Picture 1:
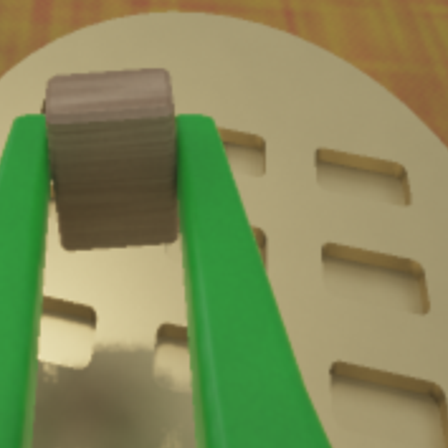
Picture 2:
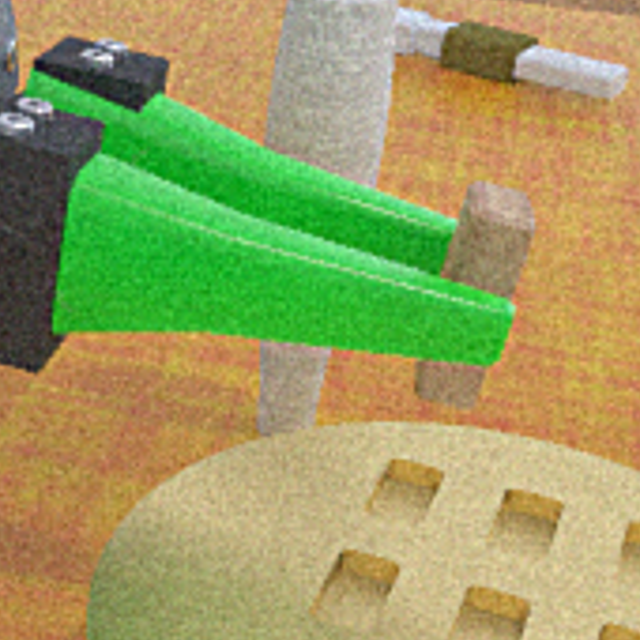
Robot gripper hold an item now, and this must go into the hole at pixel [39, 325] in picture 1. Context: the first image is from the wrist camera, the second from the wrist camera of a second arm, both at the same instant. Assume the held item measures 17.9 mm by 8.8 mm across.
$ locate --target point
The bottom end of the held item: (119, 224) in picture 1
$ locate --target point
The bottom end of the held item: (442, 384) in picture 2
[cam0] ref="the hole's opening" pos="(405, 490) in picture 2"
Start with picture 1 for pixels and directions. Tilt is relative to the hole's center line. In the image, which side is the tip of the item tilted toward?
Right
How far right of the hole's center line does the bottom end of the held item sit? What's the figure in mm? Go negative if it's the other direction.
10.8
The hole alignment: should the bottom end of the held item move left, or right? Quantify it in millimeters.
10.8 mm left
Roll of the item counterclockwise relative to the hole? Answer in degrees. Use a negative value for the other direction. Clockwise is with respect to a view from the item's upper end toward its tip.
11
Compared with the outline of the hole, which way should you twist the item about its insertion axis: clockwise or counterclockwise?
Twist it clockwise.
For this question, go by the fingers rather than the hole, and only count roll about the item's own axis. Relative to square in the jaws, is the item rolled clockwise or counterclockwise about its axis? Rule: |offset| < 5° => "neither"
neither
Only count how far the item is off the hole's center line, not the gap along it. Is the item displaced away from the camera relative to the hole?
Yes
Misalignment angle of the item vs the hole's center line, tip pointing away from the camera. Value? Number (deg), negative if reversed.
-5
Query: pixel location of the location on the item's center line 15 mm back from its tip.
(113, 152)
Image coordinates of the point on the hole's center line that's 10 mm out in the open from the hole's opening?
(41, 292)
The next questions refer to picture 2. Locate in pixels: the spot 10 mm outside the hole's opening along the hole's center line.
(415, 437)
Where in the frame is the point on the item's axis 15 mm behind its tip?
(475, 285)
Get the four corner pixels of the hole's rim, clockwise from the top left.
(391, 455), (447, 470), (419, 528), (360, 512)
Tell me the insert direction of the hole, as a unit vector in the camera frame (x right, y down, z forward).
[-0.06, 0.80, 0.60]
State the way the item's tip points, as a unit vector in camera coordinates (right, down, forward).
[-0.19, 0.84, 0.50]
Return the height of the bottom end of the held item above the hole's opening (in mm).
25.8
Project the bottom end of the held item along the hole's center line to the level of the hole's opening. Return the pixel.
(411, 531)
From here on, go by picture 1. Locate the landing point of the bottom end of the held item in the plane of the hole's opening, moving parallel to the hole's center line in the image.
(105, 315)
